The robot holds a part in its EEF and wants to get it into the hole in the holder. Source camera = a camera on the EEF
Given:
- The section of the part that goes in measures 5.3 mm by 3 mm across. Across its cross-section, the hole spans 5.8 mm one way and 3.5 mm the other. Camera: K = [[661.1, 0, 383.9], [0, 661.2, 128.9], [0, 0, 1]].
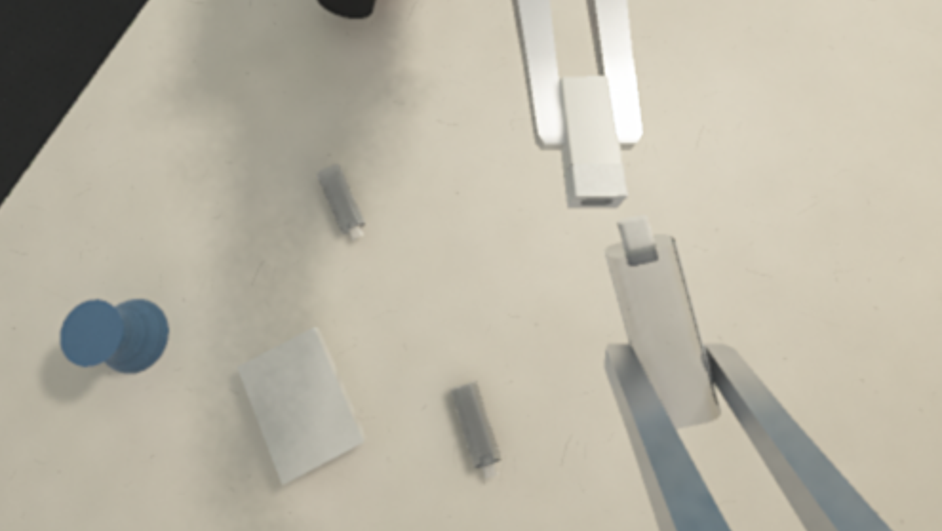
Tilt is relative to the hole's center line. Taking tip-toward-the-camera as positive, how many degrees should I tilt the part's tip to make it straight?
-31 degrees

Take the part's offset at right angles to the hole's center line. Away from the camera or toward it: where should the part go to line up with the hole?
Toward it

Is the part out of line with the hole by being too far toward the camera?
No

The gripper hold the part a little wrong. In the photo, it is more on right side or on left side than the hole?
Right side

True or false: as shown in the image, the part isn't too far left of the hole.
True

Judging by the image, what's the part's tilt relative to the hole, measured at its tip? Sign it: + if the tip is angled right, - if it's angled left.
-6°

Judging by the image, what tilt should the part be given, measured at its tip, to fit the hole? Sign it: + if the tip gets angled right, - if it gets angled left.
6°
